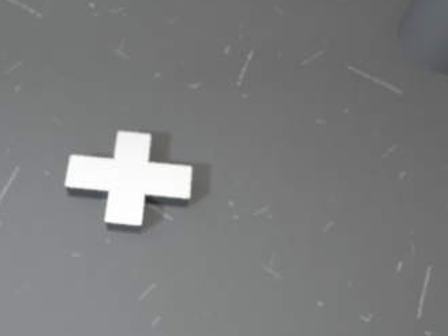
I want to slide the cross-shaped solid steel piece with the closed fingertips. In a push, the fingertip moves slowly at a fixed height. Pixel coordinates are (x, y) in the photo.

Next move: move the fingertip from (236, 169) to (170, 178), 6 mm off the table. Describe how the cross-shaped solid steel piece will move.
It slides along with almost no turn.
